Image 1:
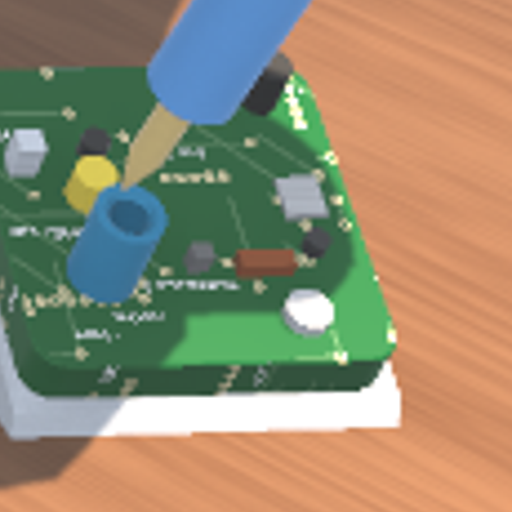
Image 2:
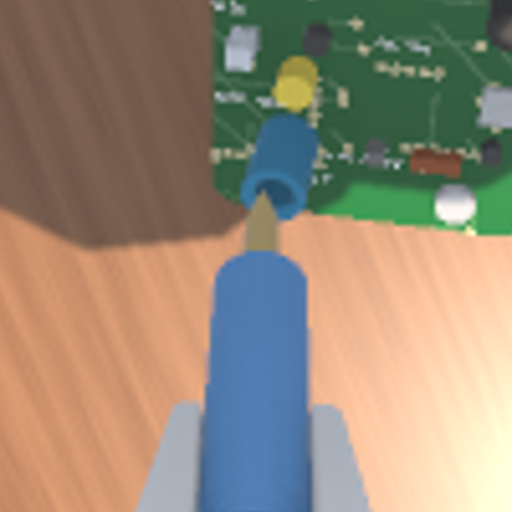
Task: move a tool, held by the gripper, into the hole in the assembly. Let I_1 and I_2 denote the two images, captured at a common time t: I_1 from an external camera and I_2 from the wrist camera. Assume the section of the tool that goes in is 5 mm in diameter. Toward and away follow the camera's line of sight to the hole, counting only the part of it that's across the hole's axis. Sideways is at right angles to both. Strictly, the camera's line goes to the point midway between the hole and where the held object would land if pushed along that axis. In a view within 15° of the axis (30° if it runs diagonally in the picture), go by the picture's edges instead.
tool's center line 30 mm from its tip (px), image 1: (217, 50)
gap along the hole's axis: 2.4 mm
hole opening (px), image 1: (131, 213)

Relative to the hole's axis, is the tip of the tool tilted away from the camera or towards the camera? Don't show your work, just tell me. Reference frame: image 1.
towards

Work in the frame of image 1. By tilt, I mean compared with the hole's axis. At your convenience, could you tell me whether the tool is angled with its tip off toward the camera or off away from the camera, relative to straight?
Toward
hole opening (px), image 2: (273, 196)
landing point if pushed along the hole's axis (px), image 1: (118, 198)
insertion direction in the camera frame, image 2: [0.19, -0.52, 0.83]
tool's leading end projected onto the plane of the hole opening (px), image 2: (265, 182)

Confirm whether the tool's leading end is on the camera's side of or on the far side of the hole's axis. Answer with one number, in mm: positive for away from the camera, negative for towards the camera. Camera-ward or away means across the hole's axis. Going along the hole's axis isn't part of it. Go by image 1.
1.4

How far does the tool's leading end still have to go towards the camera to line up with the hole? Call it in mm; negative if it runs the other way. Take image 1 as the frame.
1.4
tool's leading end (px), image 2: (263, 192)
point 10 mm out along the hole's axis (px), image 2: (261, 238)
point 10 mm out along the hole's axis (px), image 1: (151, 171)
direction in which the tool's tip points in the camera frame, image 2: [0.02, -0.49, 0.87]
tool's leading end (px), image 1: (123, 188)
